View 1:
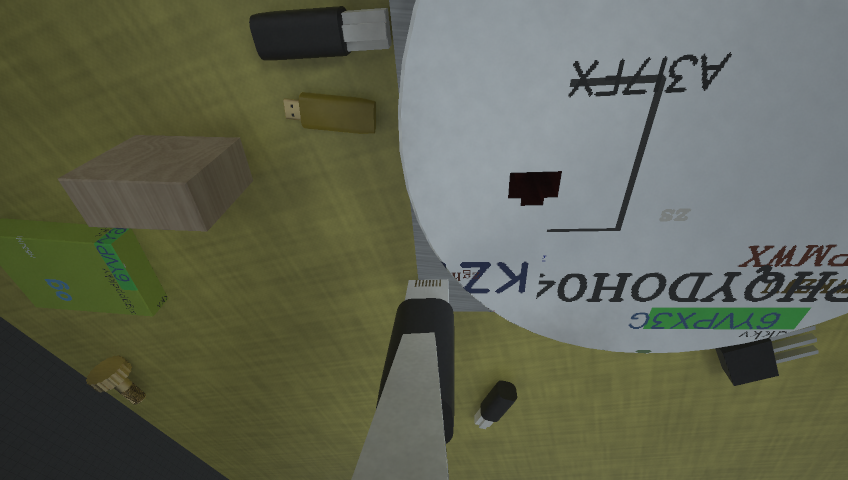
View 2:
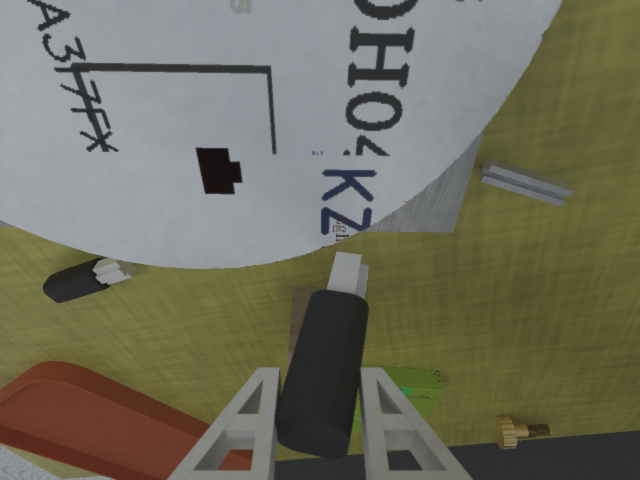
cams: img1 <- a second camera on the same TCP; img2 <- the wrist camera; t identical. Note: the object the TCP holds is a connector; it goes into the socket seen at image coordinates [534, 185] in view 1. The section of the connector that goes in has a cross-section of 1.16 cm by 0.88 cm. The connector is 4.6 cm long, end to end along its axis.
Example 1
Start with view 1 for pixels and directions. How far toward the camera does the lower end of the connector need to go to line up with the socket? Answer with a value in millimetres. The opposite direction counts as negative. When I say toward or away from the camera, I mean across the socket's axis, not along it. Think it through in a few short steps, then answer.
View 1: tip at (429, 288), socket at (534, 185)
View 2: tip at (348, 268), socket at (216, 172)
Let g be the gap along the axis, d the offset away from view 1's camera, and s the offset to the right in view 1
s ≈ -30.1 mm
In view 1 it looks 18.2 mm out along the axis: 0.51 g + 0.82 d + 0.26 s = 18.2
In view 2 it looks 10.4 mm out along the axis: 0.55 g - 0.43 d - 0.71 s = 10.4
Solving: g = 3.3 mm, d = 29.7 mm
Final answer: 29.7

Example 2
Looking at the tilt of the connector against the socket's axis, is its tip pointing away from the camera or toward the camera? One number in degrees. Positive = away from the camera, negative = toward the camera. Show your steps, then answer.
If it were straight, the connector would be seen about 45° from end-on
It's seen about 33° from end-on
Its rear end leans 45 - 33 = 12° toward the camera, so its tip points away from the camera
Final answer: 12

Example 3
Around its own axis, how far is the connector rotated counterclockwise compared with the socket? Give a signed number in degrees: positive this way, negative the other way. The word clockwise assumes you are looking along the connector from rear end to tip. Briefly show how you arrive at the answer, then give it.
Across its tip, its midline runs from (409, 289) to (448, 288)
Matched to the socket, that would run from (409, 288) to (448, 288)
So it's rolled about 1° counterclockwise
Final answer: 1

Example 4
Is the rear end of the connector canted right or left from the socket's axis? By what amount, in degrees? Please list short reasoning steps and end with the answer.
Tip at (429, 288)
10 mm back along its center line: (427, 308)
If it were straight, that would be at (427, 314)
The difference has a component of 0.8 px right
At about 3.6 px/mm, that's 0.8 / 3.6 = 0.2 mm
Its rear end leans asin(0.2 / 10) = 1° that way, so its tip points left
Final answer: 1 deg right

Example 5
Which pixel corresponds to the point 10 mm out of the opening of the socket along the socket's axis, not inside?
(541, 206)

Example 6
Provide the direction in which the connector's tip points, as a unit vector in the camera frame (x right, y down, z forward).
[0.07, -0.43, 0.90]

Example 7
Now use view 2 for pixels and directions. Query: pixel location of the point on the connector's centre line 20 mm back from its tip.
(335, 326)

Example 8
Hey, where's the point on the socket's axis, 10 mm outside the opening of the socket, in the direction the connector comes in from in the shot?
(206, 196)

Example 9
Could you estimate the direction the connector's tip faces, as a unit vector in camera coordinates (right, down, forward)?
[0.20, -0.63, 0.75]

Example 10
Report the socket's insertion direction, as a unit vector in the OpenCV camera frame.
[0.00, -0.65, 0.76]

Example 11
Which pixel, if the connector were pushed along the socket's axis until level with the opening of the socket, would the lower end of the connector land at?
(347, 260)

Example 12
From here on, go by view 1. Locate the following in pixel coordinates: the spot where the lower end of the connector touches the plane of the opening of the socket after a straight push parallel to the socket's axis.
(429, 281)

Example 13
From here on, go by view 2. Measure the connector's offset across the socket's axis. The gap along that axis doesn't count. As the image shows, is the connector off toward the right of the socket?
Yes

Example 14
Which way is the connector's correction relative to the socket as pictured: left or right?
Left

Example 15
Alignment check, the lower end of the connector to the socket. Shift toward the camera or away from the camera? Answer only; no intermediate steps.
toward

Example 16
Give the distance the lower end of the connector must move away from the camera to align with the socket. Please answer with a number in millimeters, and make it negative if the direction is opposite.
-23.6
